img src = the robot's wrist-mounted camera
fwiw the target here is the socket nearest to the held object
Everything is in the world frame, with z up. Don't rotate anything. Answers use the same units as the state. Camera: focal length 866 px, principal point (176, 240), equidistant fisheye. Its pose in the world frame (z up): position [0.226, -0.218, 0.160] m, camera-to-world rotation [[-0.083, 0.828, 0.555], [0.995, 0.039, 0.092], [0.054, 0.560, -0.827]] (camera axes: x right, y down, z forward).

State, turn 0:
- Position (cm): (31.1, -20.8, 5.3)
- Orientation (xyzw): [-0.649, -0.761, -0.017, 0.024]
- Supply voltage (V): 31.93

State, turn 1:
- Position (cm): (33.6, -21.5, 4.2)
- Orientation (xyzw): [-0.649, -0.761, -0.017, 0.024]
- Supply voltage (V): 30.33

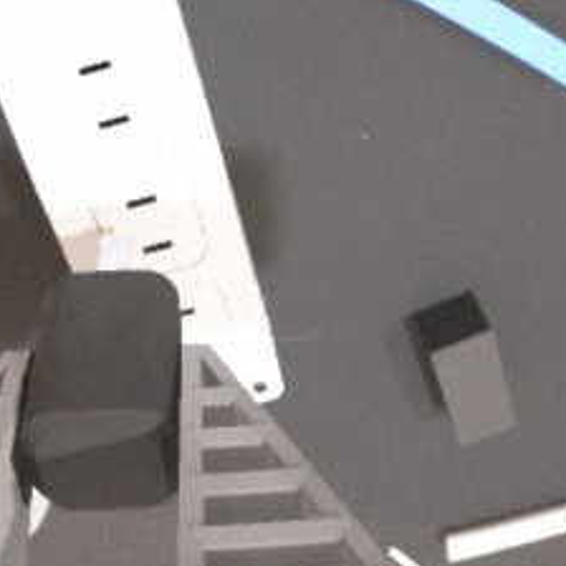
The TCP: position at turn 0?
(31.1, -20.8, 5.3)
